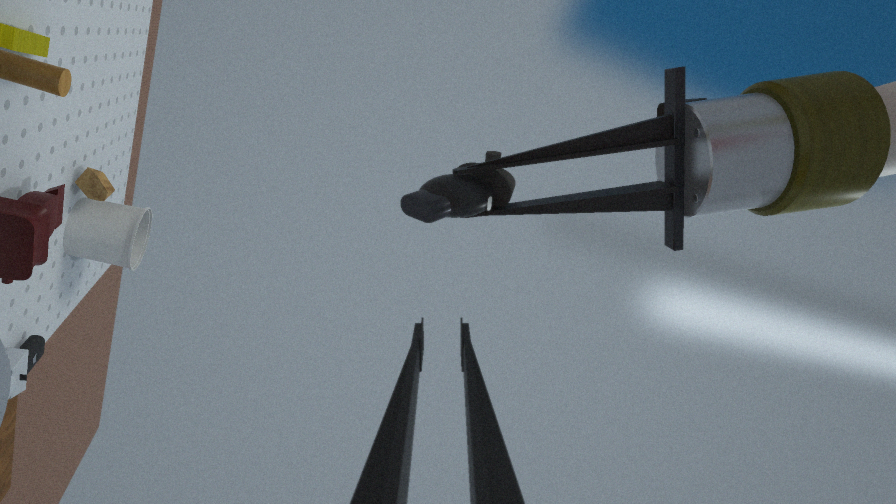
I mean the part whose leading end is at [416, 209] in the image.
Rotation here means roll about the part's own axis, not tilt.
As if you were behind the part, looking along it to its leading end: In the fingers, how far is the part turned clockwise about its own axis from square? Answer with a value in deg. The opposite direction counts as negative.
-14.2

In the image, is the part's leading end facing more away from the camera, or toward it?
Toward

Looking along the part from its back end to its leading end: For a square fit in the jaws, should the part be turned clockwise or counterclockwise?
Clockwise

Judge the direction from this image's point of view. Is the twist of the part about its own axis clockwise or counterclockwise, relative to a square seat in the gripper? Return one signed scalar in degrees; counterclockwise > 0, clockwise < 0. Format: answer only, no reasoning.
-14.2

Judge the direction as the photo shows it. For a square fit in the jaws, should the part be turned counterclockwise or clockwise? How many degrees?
Counterclockwise, 14.2 degrees
